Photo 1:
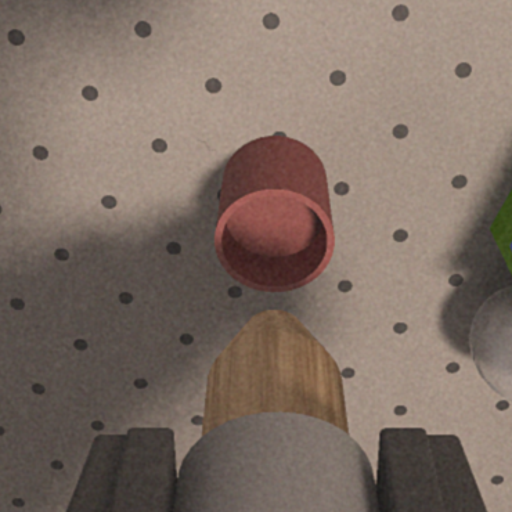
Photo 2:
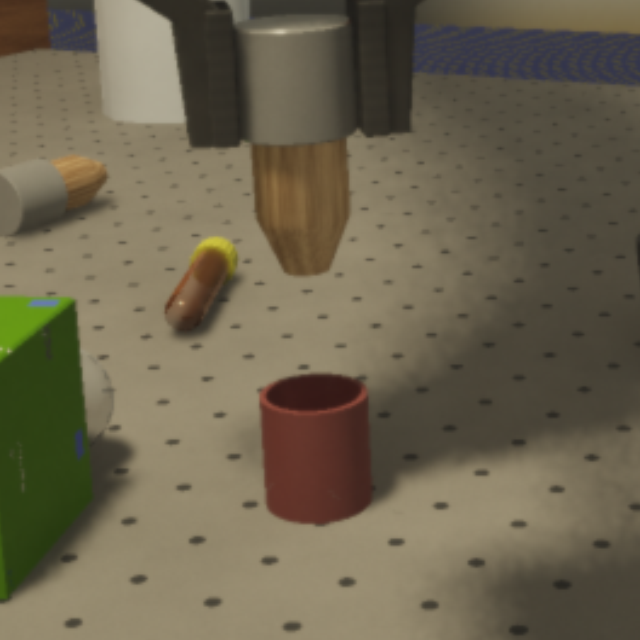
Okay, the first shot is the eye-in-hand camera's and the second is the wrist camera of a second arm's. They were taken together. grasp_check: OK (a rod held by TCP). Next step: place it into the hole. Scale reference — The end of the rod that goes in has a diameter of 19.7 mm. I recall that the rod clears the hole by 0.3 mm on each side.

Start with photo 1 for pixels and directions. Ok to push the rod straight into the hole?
Yes. It's lined up and straight, so push it straight in.
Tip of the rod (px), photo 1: (274, 334)
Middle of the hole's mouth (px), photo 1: (274, 242)
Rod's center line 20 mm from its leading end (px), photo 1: (275, 429)
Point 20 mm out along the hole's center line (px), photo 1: (274, 305)
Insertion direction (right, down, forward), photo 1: [0.00, -0.41, 0.91]
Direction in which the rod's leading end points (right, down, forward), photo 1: [-0.01, -0.41, 0.91]
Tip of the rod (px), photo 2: (306, 269)
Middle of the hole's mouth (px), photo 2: (313, 393)
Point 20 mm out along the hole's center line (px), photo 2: (308, 303)
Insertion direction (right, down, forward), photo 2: [0.04, 0.98, 0.21]
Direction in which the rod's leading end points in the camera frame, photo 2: [0.05, 0.98, 0.21]
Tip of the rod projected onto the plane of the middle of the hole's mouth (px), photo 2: (313, 392)
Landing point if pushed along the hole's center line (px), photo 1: (274, 242)
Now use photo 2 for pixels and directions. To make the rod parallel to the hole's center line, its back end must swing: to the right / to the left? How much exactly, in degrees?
1 degree right
